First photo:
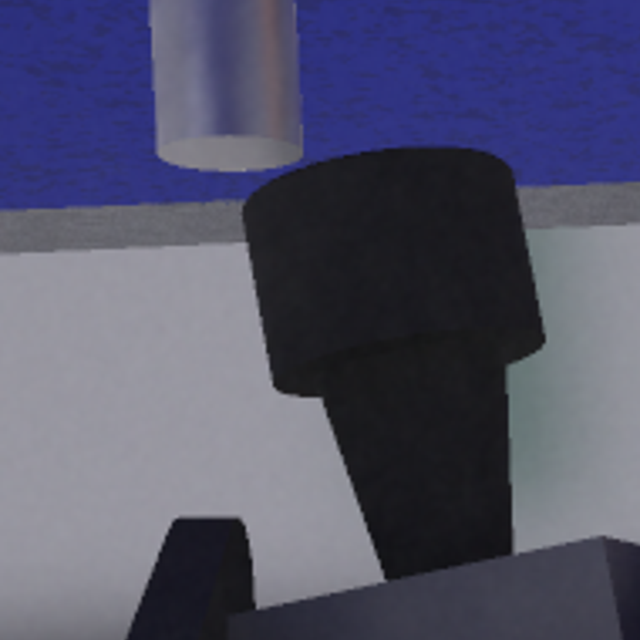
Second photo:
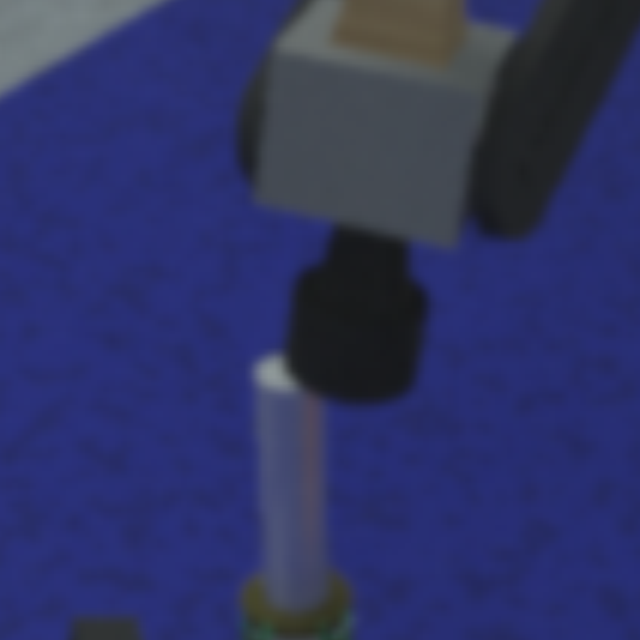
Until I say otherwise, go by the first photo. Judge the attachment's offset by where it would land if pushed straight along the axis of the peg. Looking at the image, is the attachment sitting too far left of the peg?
No

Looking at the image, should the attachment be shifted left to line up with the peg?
Yes

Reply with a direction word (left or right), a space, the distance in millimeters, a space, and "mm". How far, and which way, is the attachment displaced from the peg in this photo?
right 10.2 mm

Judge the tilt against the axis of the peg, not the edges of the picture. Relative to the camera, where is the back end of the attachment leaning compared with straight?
Toward the camera

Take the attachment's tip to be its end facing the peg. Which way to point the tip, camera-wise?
Toward the camera.

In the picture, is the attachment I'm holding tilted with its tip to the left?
Yes
